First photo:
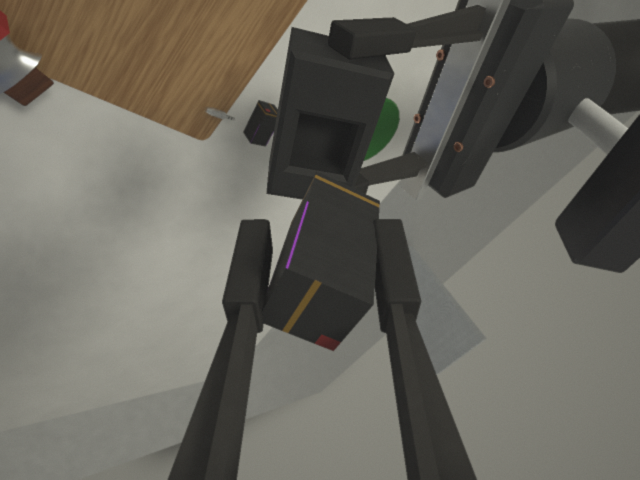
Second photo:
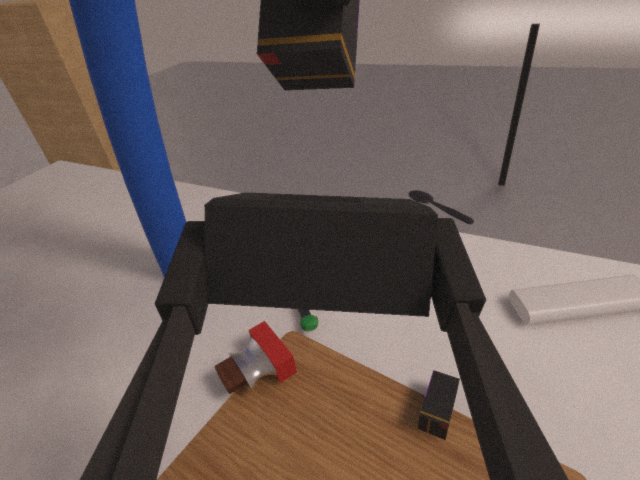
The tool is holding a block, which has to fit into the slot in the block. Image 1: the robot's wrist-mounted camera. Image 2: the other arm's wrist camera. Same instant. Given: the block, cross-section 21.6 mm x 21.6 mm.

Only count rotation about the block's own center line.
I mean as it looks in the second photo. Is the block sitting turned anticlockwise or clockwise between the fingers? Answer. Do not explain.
anticlockwise

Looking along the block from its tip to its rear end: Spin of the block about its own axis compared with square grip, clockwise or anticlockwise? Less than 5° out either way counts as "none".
anticlockwise
